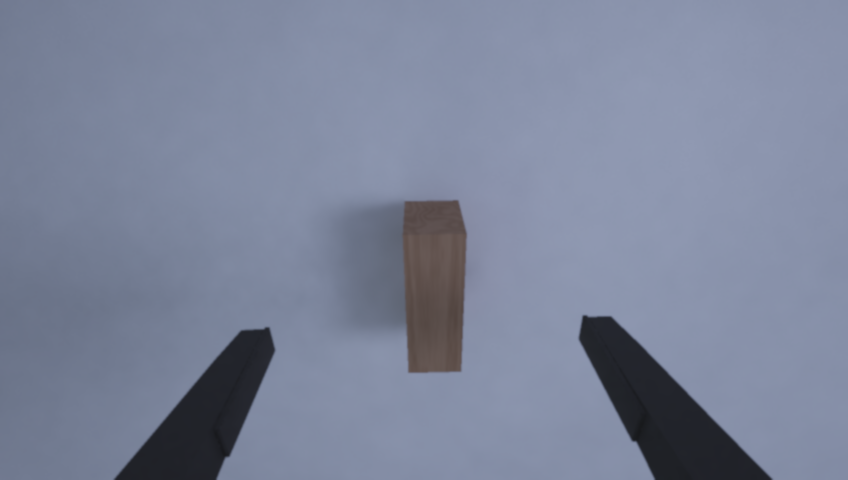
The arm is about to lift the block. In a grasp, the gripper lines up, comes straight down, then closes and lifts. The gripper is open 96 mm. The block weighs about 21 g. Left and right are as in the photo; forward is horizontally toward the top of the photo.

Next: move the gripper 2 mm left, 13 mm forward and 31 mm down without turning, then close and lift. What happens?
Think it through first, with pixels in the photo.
Open fingertips: [286, 253] and [550, 244]
Their height above the table: 14 mm
Way in: clear.
The fingers overlap it by 14 mm from their tips.
Width at the pads: 20 mm
Once gripped, the pads press on it head-on.
Weight: about 21 g
Center of mass: [433, 287], 17 mm horizontally from the middle of where it's gripped
The pads can hold that.
Answer: It's held firmly, and lifts cleanly.

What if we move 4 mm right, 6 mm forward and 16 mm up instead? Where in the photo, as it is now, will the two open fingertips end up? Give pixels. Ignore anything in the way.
[265, 361] and [619, 348]
